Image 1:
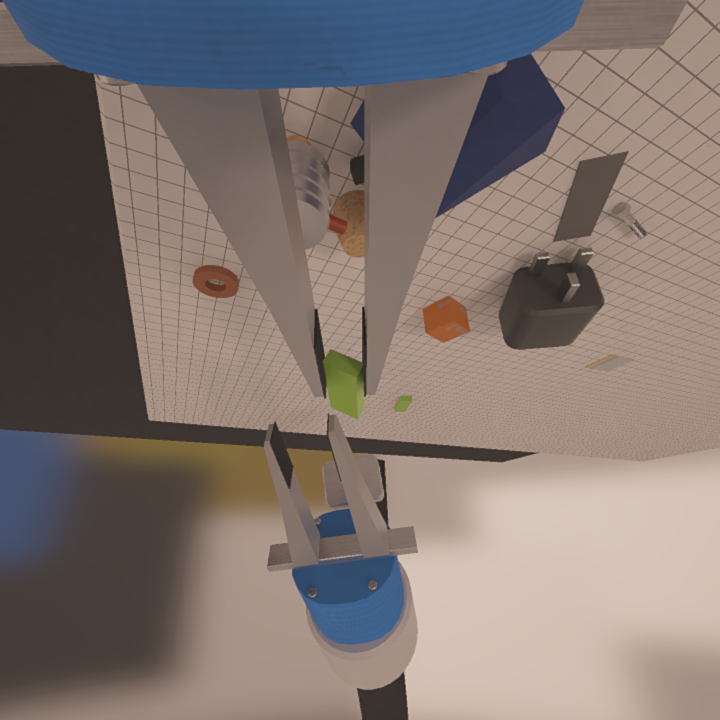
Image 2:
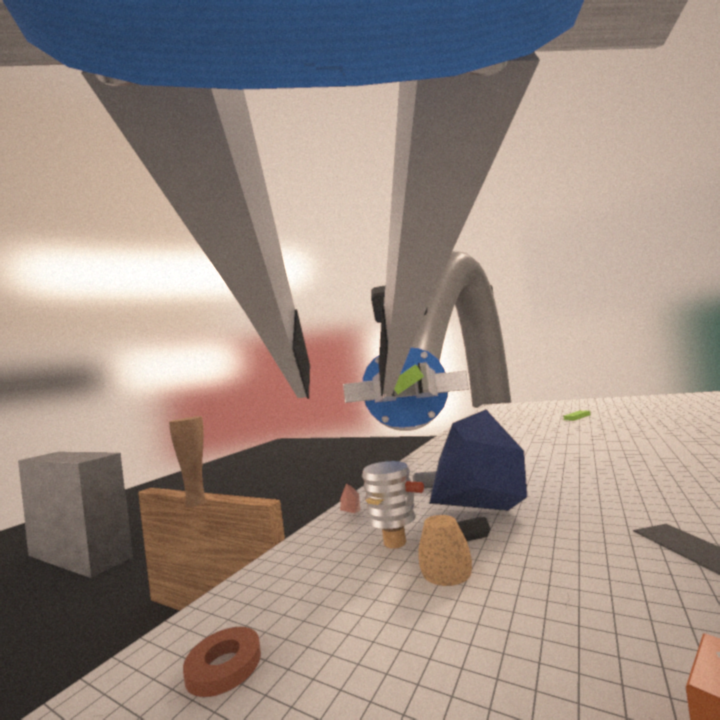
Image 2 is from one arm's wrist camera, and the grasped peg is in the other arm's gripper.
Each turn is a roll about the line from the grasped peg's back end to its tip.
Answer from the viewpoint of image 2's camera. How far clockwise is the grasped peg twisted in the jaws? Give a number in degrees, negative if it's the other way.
-28
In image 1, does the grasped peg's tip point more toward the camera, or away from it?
away
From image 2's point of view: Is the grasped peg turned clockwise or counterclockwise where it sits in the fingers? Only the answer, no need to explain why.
counterclockwise
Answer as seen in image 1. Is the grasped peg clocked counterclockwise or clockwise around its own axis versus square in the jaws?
clockwise
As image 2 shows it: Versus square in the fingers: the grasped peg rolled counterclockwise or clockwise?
counterclockwise
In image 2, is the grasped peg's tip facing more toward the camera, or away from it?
toward
